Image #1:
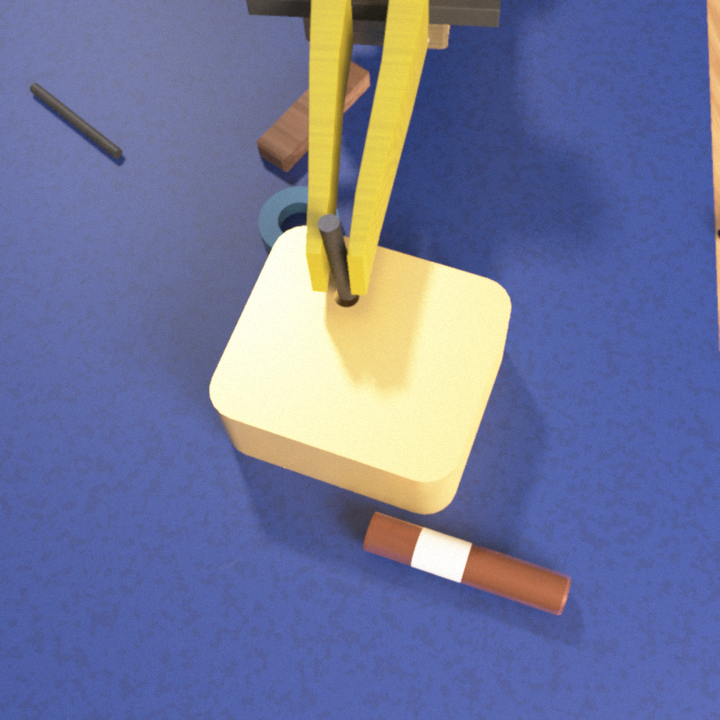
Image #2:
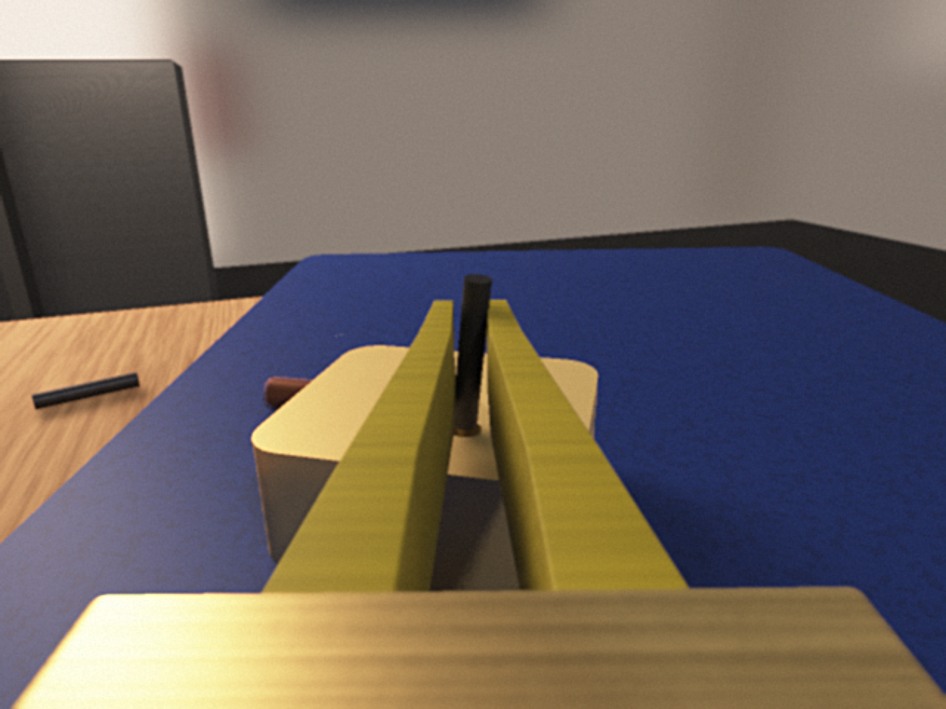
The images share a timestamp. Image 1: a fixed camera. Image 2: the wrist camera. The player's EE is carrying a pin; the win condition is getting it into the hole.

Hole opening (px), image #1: x=346, y=296
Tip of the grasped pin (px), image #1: x=347, y=292
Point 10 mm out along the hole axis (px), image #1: x=345, y=281
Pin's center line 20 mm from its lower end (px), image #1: x=337, y=256
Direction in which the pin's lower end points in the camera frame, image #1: [0.14, 0.48, 0.87]
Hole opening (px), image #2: x=465, y=429
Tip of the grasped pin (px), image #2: x=464, y=423
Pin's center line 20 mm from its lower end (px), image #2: x=471, y=349
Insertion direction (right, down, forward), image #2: [0.02, 0.93, 0.36]
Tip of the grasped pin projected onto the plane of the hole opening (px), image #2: x=464, y=430
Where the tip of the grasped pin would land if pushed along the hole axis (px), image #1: x=348, y=294
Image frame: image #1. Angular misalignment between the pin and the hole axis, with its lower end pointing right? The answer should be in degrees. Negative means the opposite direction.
4.8
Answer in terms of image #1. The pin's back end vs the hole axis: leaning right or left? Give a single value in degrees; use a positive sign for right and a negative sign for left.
-4.8
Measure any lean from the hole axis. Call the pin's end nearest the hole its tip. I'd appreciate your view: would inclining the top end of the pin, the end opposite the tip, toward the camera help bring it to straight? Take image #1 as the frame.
Yes
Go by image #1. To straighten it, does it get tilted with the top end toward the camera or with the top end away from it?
Top toward
